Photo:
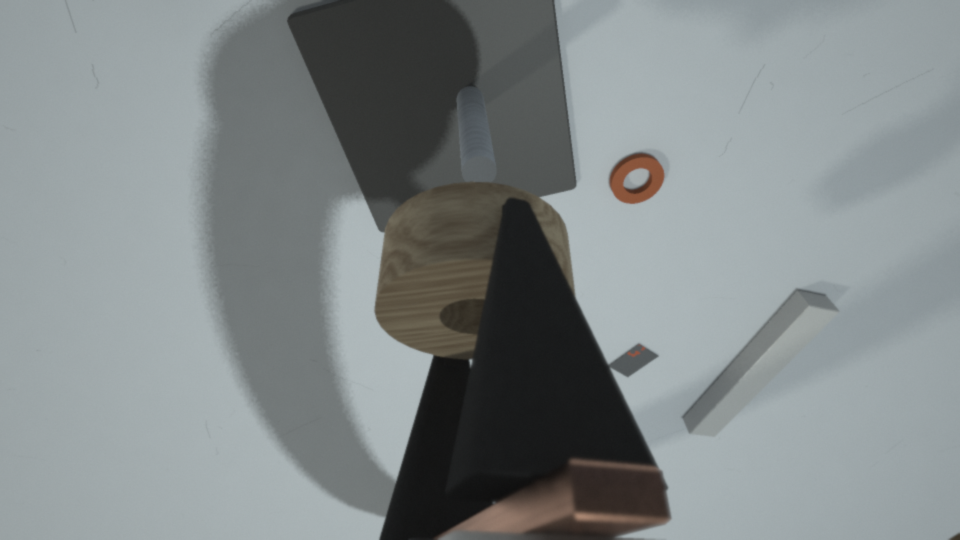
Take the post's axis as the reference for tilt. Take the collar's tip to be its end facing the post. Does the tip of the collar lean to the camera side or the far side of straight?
It leans to the camera side, by 15.6°.
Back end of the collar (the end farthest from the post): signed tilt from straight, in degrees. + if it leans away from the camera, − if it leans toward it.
15.6°
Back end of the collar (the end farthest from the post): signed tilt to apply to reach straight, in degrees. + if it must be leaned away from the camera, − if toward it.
-15.6°
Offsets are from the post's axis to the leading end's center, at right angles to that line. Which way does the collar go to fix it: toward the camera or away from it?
Away from the camera, 1.1 mm.
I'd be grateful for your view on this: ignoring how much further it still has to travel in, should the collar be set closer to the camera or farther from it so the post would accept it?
farther
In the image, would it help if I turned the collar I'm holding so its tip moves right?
No
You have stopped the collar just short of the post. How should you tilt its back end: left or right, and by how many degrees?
Right, 4.9°
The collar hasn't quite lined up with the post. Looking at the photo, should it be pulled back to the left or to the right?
It should be pulled back to the right.
